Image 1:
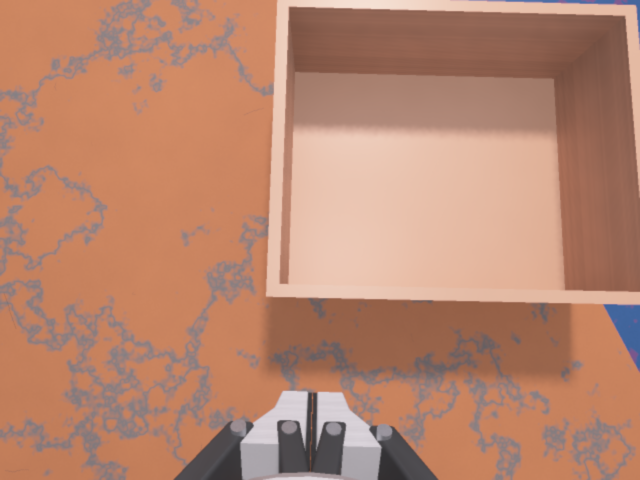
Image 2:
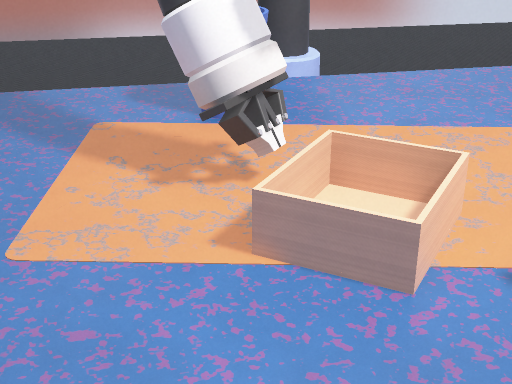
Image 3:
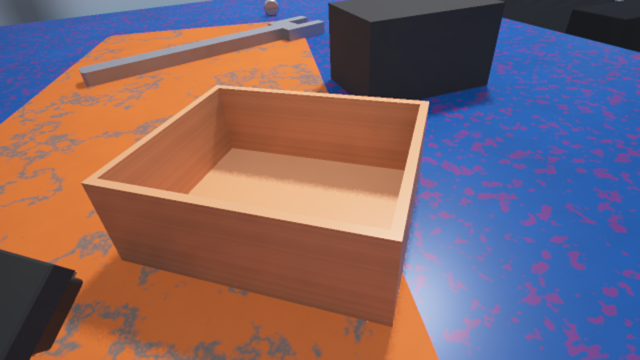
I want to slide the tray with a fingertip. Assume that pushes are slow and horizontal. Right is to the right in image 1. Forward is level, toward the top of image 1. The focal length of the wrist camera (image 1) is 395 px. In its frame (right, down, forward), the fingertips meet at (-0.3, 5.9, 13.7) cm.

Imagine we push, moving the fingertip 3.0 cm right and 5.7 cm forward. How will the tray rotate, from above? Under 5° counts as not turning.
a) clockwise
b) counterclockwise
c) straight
c
